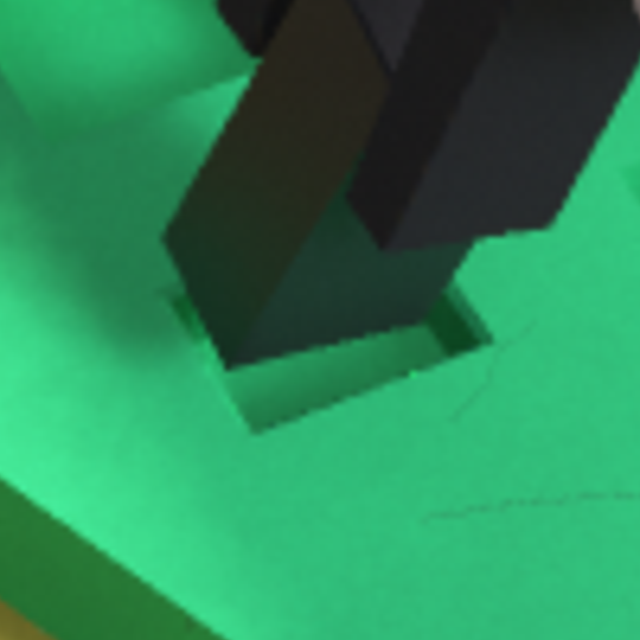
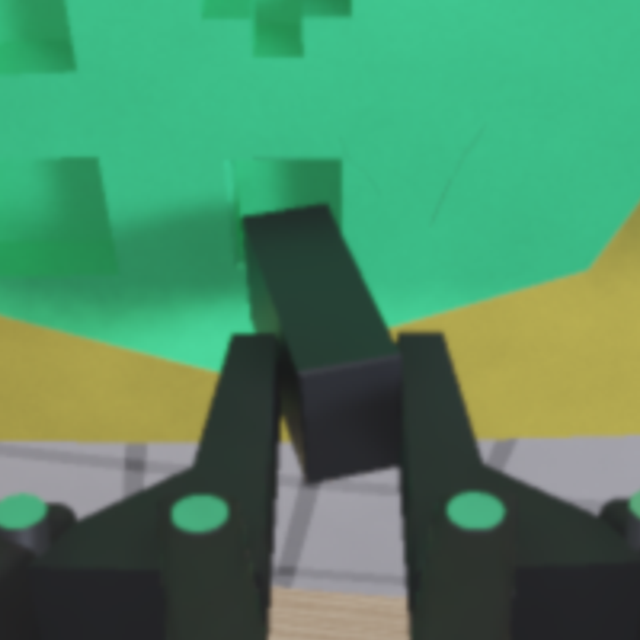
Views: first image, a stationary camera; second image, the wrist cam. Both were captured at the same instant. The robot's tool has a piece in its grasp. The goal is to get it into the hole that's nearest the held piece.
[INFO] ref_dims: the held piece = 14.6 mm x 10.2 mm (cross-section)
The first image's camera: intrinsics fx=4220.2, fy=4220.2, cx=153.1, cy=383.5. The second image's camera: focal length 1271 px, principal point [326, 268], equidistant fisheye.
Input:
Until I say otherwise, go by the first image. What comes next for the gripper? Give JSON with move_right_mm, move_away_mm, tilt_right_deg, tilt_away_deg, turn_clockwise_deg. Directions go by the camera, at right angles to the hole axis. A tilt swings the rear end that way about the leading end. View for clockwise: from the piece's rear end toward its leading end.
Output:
{"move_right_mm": 2.3, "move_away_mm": 1.5, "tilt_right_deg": -18, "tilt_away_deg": 6, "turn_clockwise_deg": 0}
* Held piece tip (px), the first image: [289, 283]
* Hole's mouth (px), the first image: [324, 316]
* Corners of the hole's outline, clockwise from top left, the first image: [168, 294], [394, 210], [482, 338], [252, 426]
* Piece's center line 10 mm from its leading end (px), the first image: [342, 198]
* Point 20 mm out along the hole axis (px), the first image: [334, 107]
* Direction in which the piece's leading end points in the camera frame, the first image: [-0.30, 0.51, 0.81]
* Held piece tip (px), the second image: [287, 261]
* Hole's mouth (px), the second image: [286, 216]
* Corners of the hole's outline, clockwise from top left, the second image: [230, 164], [336, 162], [337, 264], [239, 265]
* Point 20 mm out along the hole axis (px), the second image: [282, 342]
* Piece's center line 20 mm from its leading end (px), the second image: [326, 357]
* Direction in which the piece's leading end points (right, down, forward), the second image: [-0.23, -0.52, 0.83]
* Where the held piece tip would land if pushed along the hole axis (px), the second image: [288, 232]
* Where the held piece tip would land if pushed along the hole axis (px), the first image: [287, 332]

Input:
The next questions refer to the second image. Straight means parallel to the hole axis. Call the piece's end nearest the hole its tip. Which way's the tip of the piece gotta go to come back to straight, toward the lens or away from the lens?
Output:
Toward

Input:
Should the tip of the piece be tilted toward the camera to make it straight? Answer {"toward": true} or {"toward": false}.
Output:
{"toward": true}

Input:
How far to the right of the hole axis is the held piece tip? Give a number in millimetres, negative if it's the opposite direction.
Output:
+0.3
